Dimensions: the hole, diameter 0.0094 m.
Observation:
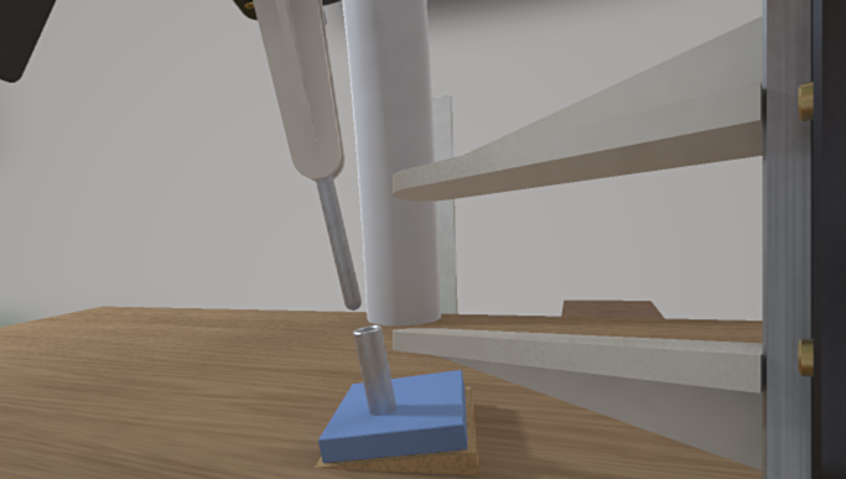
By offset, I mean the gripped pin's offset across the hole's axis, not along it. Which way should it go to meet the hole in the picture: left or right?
Right
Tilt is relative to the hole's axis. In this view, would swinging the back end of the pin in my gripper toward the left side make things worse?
Yes
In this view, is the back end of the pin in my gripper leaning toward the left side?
Yes
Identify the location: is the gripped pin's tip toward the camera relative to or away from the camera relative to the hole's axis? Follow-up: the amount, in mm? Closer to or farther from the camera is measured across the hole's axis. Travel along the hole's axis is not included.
Unclear from this view: somewhere between 9.0 mm toward and 4.0 mm away. A closer look or another angle would help.
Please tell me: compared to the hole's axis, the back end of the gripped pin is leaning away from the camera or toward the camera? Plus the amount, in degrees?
away, 0.5 degrees
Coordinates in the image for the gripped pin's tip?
(354,310)
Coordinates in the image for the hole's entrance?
(367,329)
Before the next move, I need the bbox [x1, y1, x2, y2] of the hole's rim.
[356, 326, 377, 332]
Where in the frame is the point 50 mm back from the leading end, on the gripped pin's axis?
(328,195)
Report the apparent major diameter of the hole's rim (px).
22 px
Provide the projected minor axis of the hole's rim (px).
4 px
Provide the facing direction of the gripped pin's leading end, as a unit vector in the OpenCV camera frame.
[0.23, 0.97, 0.11]
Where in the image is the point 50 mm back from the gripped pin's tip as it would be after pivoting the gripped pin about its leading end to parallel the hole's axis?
(332,194)
